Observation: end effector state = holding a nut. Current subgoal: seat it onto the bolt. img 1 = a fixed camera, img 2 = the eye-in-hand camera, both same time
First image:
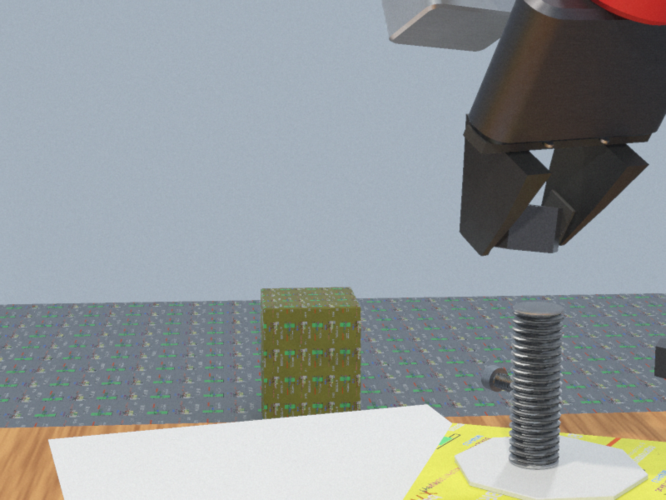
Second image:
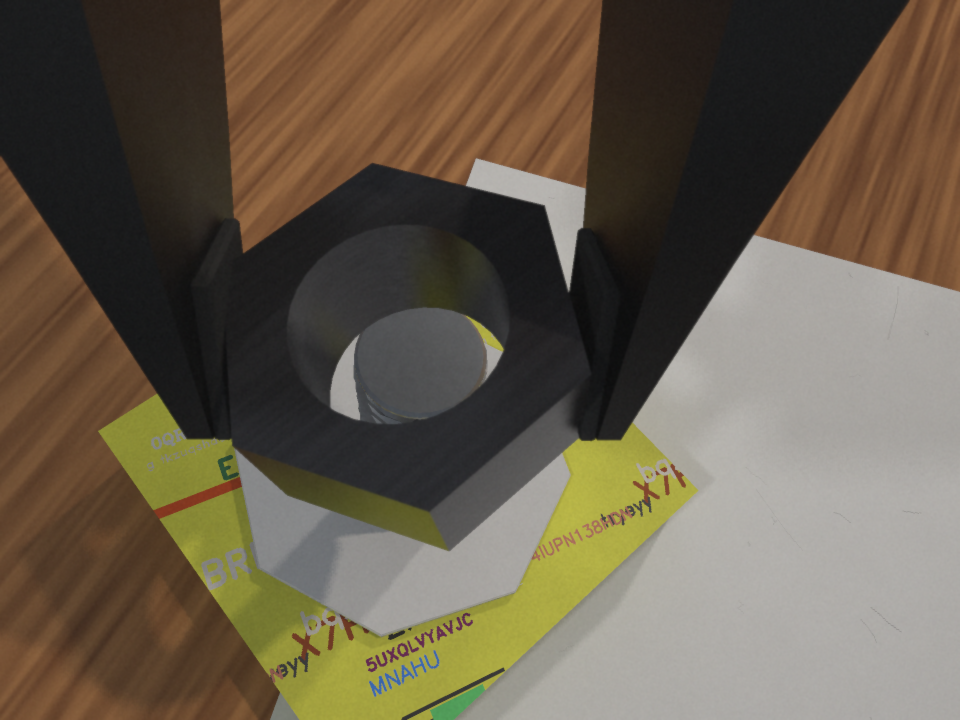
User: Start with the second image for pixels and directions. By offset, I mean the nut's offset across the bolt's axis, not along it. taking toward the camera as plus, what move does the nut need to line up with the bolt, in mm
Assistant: -17.6 mm

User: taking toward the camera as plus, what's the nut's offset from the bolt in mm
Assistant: +17.6 mm

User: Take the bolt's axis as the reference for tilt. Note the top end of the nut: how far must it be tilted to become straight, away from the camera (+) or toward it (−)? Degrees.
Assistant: 2°

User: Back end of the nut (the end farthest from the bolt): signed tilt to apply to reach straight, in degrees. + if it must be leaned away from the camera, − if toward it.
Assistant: 2°

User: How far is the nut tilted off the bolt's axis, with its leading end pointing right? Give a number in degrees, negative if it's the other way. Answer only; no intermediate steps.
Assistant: 8

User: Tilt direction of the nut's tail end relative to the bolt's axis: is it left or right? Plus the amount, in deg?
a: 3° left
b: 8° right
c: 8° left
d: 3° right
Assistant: c
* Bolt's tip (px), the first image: (538,306)
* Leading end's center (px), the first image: (513,247)
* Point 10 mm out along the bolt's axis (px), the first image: (538,285)
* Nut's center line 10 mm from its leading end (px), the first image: (516,226)
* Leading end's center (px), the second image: (421,388)
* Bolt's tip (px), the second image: (420,354)
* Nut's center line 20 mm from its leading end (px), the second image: (398,320)
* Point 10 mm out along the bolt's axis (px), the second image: (421,327)
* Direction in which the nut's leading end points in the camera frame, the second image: [0.06, 0.42, 0.91]
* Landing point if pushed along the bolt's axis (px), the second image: (418,450)
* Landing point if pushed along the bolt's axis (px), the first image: (512,299)

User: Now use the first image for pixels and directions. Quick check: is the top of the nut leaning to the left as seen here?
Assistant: No.

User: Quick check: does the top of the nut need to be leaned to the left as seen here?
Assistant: Yes.

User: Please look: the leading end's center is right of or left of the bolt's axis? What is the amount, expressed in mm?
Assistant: Left, 11.9 mm

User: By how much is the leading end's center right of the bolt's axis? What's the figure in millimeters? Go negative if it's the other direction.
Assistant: -11.9

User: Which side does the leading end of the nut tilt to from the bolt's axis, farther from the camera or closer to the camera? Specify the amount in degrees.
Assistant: Closer, 7°
